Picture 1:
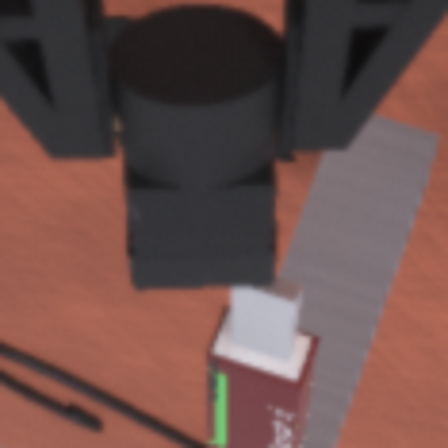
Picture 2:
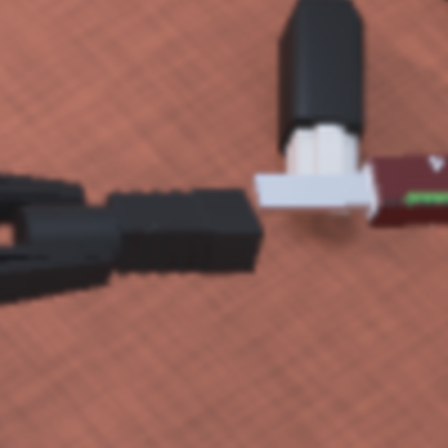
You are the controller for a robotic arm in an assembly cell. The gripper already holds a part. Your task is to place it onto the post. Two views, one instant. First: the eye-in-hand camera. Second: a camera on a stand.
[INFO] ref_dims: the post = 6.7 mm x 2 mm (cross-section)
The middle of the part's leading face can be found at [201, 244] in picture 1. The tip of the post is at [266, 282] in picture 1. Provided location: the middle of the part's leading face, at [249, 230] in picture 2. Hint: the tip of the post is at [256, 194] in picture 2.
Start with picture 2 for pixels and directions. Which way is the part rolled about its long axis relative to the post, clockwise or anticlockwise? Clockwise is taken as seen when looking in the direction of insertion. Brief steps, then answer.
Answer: Across its leading end, its midline runs from [243, 253] to [255, 208]
Matched to the post, that would run from [241, 246] to [257, 215]
So it's rolled about 21° anticlockwise
Answer: Anticlockwise

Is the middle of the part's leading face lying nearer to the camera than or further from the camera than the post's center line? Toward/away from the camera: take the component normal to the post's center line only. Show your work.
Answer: Picture 2: leading end at [249, 230], post at [256, 194]
Picture 1: leading end at [201, 244], post at [266, 282]
Let g be the gap along the axis, d the offset away from picture 2's camera, and s the offset downward in picture 2
s ≈ 6.3 mm
In picture 2 it looks 1.0 mm out along the axis: 0.94 g + 0.33 d = 1.0
In picture 1 it looks -6.6 mm across the axis (right is positive): 0.77 d - 0.63 s = -6.6
Solving: g = 2.3 mm, d = -3.4 mm
Answer: Nearer

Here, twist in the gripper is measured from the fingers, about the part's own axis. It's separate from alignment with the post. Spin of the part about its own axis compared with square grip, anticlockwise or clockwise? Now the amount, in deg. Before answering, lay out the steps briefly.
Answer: Across its leading end, its midline runs from [243, 253] to [255, 208]
Square in the fingers, that would run from [243, 253] to [255, 208]
So it's rolled about 0°
Answer: 0 degrees
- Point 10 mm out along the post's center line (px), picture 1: [269, 246]
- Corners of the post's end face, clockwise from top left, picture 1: [238, 263], [302, 284], [295, 302], [231, 281]
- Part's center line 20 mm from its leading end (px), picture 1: [199, 163]
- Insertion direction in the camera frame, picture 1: [0.04, 0.26, 0.96]
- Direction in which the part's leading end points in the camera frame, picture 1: [0.04, 0.26, 0.96]
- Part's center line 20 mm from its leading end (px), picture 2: [138, 232]
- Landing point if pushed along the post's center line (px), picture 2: [262, 230]
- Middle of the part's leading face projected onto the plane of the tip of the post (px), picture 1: [202, 252]

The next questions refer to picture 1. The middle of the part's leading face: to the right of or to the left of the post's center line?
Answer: Left

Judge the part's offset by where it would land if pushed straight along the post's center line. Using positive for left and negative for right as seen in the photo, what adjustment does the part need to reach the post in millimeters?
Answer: -6.5 mm
